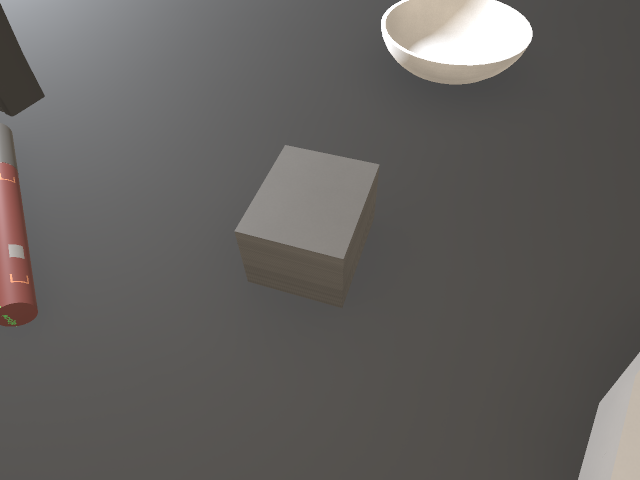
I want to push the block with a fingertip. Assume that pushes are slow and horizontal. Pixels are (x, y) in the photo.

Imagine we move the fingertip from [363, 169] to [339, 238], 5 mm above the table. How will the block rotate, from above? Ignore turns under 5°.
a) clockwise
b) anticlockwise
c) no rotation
a
